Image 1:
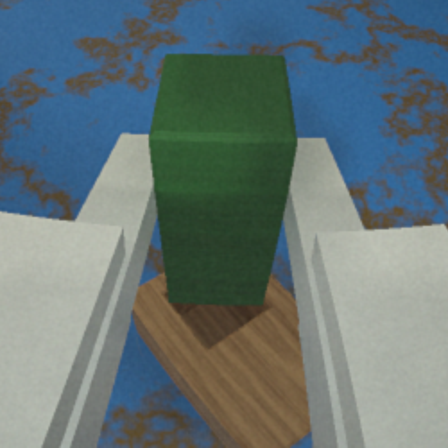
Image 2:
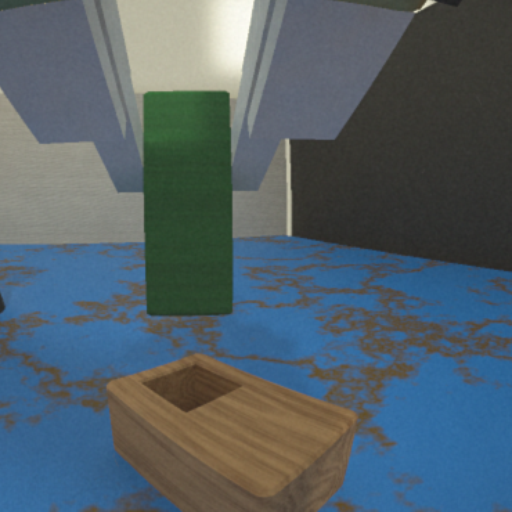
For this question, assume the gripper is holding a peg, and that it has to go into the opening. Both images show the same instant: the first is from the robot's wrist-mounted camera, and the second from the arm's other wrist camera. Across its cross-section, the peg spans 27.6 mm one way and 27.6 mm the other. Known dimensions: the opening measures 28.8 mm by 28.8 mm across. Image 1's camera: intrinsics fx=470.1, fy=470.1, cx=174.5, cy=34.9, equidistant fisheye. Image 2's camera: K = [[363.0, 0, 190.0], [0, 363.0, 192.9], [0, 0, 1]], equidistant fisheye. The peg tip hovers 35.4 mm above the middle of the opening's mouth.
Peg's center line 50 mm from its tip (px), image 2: (187, 164)
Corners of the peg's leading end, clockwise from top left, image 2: (157, 295), (221, 294), (228, 314), (151, 316)

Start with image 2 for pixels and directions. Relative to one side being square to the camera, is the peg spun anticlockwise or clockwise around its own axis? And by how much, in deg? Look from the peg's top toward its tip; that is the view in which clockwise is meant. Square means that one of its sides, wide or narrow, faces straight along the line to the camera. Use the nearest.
0 degrees

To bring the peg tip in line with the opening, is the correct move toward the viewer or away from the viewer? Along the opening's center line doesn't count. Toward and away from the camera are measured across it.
Away

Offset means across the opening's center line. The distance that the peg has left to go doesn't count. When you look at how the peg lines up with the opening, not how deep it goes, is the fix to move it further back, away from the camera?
Yes

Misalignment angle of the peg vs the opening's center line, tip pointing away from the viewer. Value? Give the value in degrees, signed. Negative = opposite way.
0
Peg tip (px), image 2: (189, 304)
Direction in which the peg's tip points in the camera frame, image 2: [0.01, 1.00, -0.01]
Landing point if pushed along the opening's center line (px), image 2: (191, 389)
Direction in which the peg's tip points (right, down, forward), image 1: [0.04, 0.84, 0.53]
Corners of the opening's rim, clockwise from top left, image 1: (163, 293), (223, 256), (270, 305), (207, 348)
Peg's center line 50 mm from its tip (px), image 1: (222, 164)
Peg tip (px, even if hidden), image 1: (217, 267)
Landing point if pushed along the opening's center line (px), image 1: (215, 312)
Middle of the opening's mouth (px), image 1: (216, 300)
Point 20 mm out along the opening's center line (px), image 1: (217, 276)
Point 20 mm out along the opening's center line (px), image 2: (190, 338)
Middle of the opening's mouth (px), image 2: (191, 383)

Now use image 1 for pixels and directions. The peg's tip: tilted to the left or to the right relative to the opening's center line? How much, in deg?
0 degrees

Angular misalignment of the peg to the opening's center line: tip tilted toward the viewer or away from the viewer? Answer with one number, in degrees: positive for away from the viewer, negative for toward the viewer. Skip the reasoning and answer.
0
